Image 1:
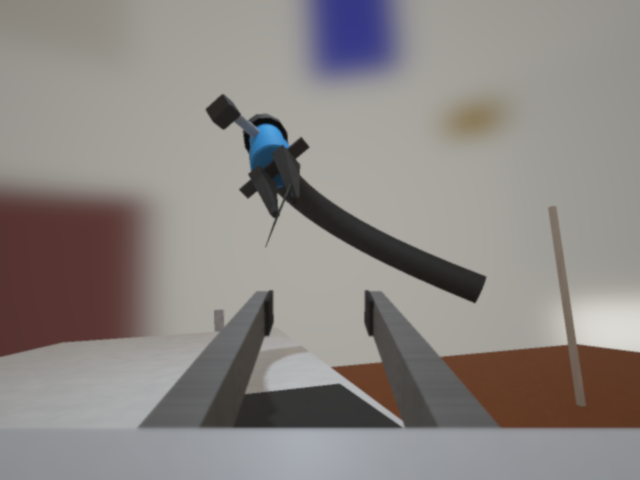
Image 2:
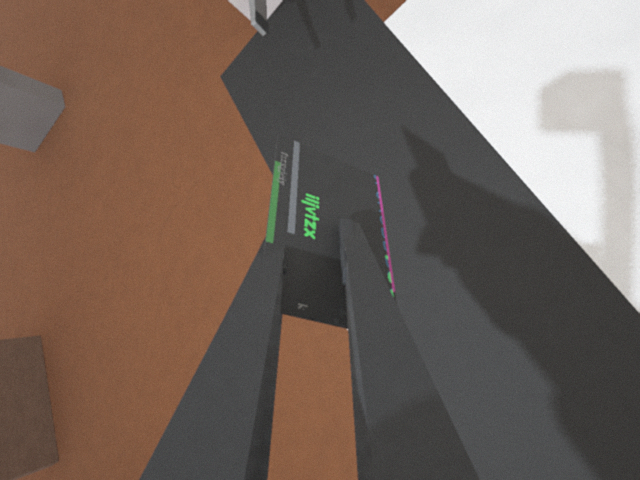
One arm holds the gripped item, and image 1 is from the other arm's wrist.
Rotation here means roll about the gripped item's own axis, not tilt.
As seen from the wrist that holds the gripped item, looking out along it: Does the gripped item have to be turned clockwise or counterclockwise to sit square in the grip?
counterclockwise
